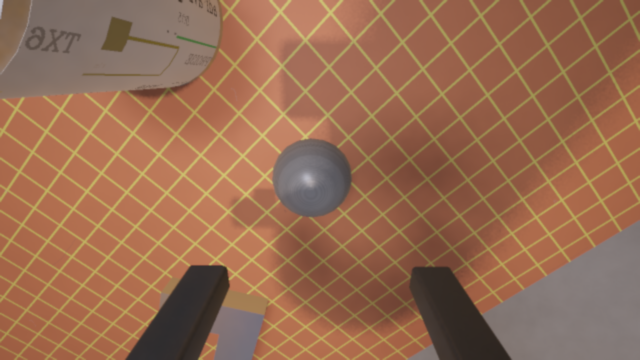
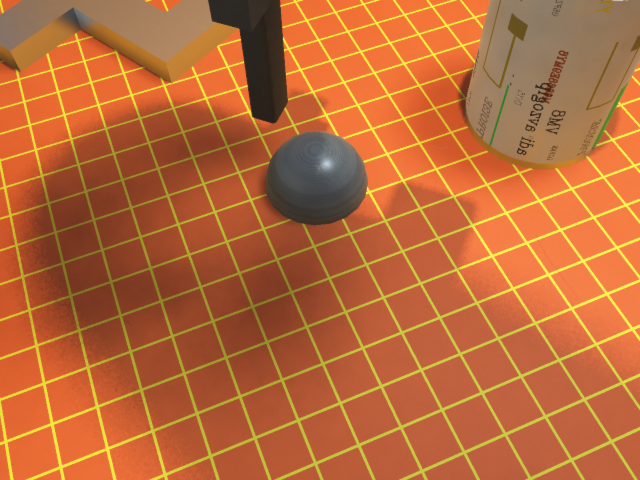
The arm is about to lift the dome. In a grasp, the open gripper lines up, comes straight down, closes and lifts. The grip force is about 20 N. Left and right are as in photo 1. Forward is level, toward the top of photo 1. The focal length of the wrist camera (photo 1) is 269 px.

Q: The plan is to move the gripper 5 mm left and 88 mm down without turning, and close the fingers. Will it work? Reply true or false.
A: true

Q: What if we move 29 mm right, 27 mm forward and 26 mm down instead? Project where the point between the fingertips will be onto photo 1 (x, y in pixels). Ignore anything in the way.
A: (394, 174)

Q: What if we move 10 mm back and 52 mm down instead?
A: (320, 223)

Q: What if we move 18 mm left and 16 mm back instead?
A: (269, 311)

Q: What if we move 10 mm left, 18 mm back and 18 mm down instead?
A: (296, 280)
